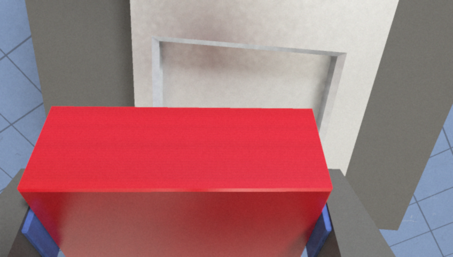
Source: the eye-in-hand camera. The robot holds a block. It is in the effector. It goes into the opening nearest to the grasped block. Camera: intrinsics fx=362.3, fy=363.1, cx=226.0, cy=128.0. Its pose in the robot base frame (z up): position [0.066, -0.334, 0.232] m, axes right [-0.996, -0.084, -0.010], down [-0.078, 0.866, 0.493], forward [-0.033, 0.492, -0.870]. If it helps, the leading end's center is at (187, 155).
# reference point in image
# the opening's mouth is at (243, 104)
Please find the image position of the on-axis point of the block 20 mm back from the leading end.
(183, 235)
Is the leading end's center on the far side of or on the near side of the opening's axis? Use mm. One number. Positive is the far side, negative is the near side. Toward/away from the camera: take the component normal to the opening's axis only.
-4
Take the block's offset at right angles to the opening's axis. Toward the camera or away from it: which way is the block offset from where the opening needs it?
Toward
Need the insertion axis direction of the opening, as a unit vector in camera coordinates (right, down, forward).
[0.01, -0.49, 0.87]
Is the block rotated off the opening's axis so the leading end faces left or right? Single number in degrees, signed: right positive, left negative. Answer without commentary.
-3
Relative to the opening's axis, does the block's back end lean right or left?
right
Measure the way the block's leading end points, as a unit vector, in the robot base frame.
[0.06, -0.31, -0.95]
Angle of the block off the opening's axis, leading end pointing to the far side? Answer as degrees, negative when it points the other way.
-18
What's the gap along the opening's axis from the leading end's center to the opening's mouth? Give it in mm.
38 mm
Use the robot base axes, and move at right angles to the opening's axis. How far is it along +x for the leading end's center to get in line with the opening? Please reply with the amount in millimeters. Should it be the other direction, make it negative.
-15
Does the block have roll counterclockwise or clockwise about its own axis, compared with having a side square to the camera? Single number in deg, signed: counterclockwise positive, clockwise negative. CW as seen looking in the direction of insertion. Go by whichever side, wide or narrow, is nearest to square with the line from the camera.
4
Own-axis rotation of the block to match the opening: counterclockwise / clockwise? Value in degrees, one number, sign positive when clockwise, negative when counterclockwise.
3
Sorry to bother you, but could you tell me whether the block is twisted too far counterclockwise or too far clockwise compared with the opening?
Counterclockwise
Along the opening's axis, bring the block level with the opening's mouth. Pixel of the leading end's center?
(199, 90)
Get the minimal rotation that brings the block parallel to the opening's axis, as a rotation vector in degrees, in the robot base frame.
[18, 4, 0]
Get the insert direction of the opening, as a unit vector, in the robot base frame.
[0.00, 0.00, -1.00]
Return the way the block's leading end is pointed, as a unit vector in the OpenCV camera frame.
[-0.03, -0.74, 0.67]
